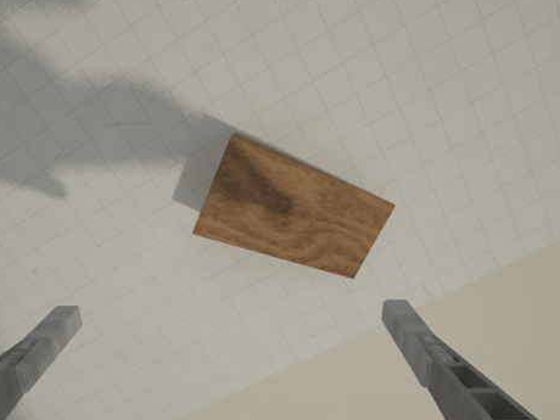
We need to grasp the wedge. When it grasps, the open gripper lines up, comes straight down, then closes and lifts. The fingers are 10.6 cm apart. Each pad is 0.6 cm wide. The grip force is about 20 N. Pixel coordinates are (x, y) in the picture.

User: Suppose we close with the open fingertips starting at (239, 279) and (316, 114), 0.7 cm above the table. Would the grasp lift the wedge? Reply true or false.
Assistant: true
